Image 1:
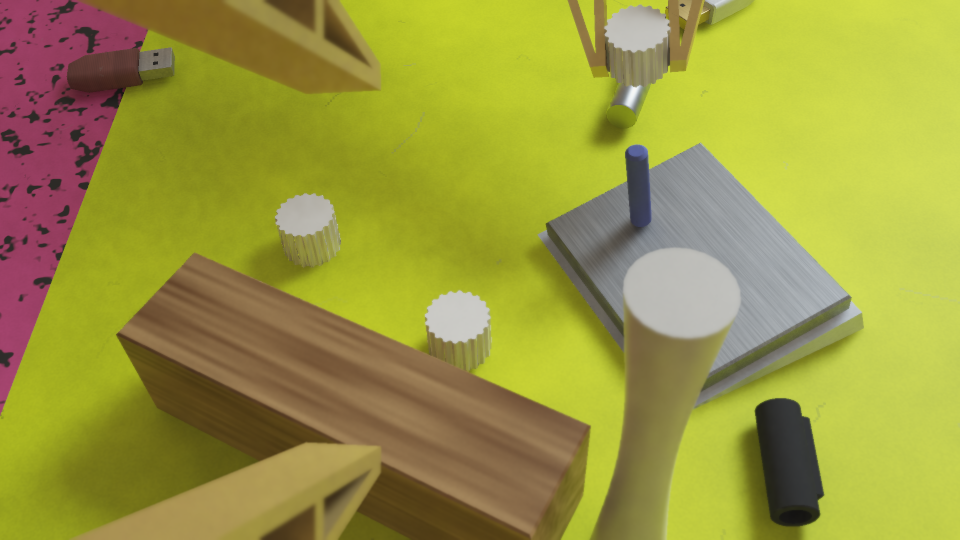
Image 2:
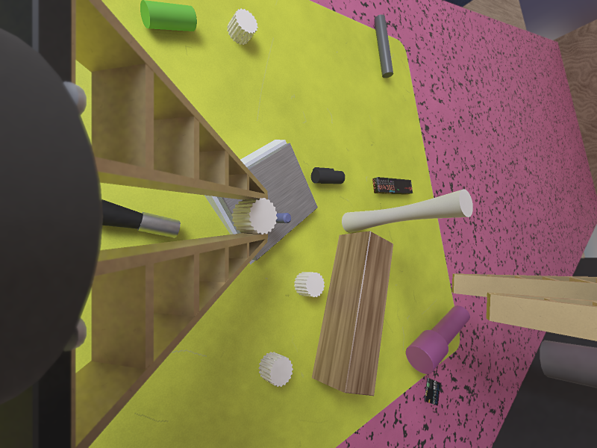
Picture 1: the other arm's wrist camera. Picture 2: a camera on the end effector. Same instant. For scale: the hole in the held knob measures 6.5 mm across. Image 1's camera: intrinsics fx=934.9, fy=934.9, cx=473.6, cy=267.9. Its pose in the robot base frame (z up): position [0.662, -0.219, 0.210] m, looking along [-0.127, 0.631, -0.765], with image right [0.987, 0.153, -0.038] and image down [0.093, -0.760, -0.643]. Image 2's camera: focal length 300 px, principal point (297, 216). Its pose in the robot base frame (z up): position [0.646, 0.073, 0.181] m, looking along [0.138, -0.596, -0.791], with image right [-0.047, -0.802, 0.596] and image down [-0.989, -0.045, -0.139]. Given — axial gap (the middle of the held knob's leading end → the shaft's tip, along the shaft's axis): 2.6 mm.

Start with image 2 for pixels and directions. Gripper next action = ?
Tilt the held knob's tail end 4° toward the camera, pivoting on its leading end. Shift the held knob 1 mm down in the image and 31 mm away from the camera. Then push it straight on.
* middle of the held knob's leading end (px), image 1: (638, 64)
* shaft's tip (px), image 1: (636, 150)
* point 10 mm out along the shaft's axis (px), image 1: (634, 124)
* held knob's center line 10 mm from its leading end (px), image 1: (637, 39)
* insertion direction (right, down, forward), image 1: [0.18, 0.58, 0.80]
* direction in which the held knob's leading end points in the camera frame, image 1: [0.17, 0.51, 0.84]
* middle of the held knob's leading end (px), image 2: (246, 216)
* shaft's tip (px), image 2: (288, 218)
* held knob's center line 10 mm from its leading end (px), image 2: (258, 216)
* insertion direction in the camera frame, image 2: [-0.67, 0.00, 0.74]
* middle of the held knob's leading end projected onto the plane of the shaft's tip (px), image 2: (243, 216)
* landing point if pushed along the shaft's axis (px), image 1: (638, 70)
